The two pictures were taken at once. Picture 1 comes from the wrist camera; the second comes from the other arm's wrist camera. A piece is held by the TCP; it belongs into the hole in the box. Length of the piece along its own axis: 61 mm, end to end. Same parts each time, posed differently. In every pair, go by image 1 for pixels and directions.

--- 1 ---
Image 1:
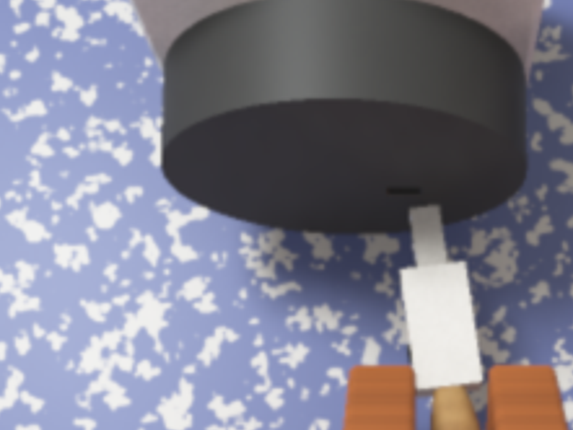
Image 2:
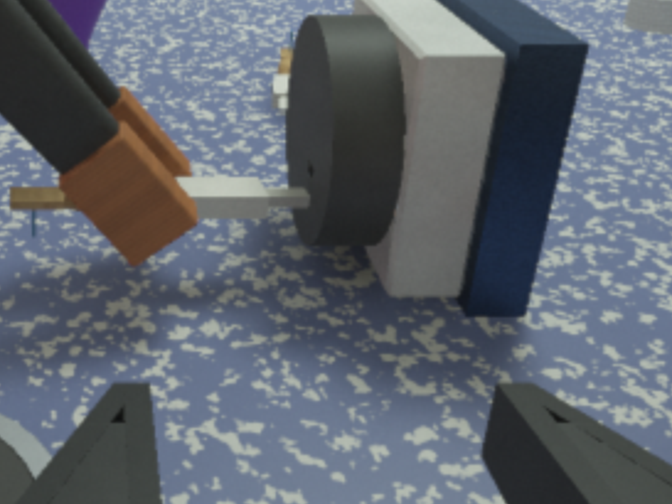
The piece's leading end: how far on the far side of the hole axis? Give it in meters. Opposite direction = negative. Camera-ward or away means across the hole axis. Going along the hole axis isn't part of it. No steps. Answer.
0.0047

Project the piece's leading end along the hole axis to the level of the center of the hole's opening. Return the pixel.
x=423, y=203

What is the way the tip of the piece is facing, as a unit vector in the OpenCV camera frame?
[-0.13, -0.97, 0.21]

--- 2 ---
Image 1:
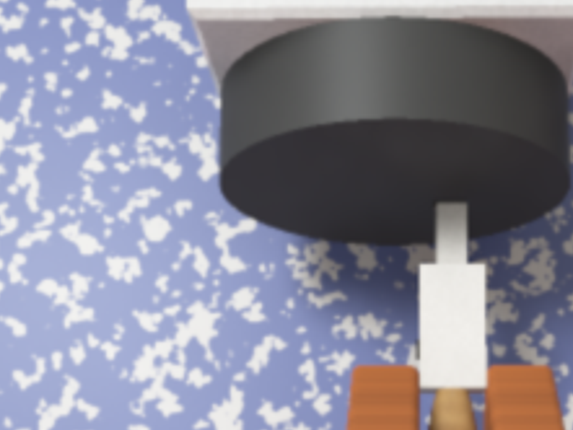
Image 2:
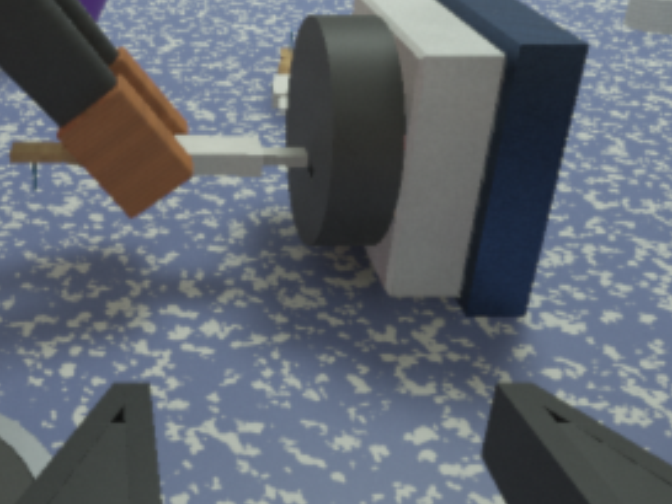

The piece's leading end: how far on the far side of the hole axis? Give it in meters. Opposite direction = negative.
-0.0033

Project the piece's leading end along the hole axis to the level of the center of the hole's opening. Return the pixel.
x=451, y=197

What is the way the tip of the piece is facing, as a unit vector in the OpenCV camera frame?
[0.00, -0.99, 0.17]

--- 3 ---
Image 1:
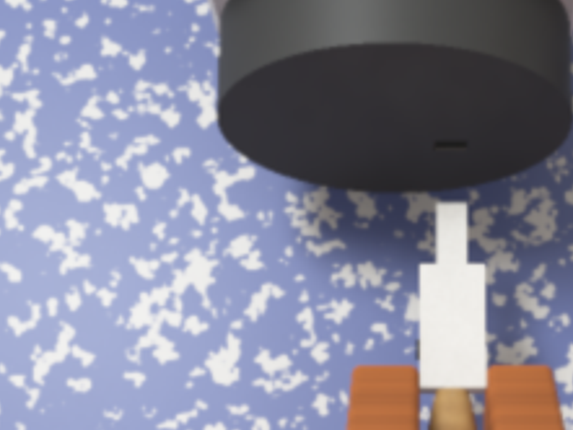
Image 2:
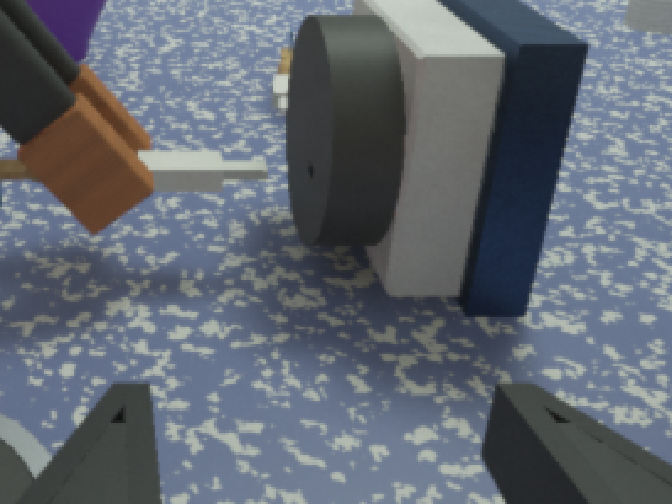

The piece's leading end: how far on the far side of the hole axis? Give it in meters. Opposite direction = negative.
0.0000

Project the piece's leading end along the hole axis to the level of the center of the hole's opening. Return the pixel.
x=450, y=145

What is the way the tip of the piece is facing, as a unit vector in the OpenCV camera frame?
[0.00, -0.99, 0.17]

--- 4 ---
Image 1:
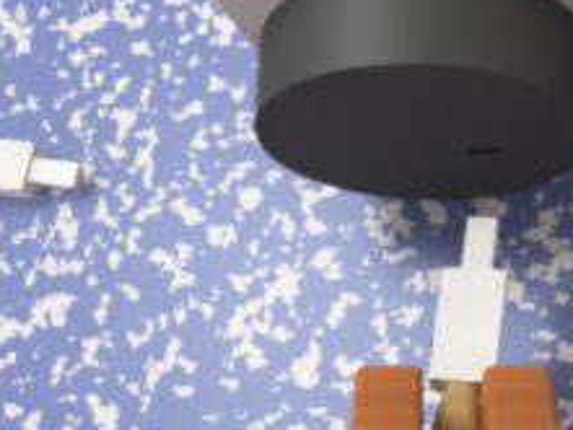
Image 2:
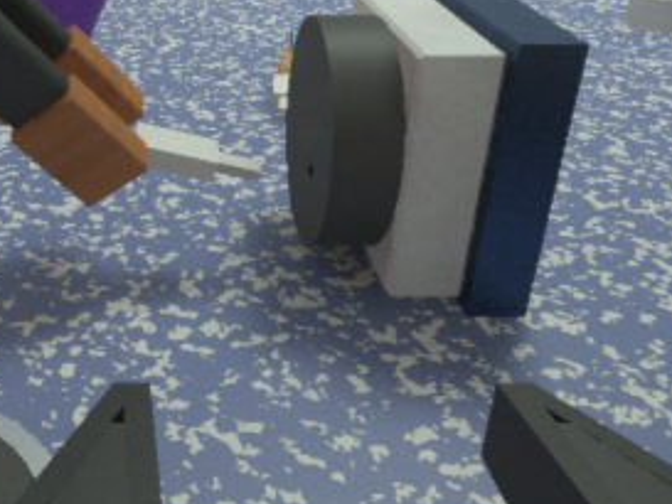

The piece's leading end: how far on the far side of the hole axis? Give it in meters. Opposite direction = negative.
0.0000

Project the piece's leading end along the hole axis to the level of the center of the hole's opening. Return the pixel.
x=485, y=153

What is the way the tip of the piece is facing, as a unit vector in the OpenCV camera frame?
[0.13, -0.92, 0.36]

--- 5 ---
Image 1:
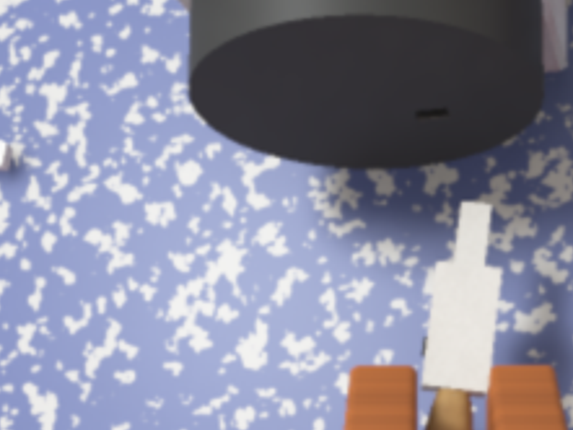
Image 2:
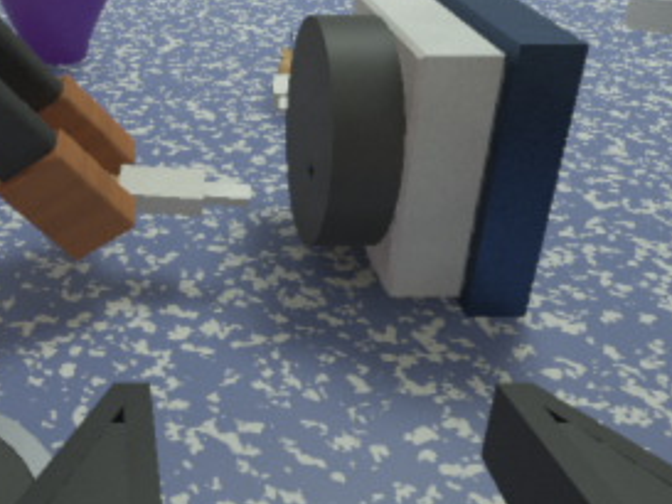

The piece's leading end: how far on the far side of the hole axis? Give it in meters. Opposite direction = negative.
0.0018

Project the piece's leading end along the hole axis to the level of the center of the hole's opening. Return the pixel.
x=475, y=118

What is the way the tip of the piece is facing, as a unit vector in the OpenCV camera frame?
[0.12, -0.98, 0.13]
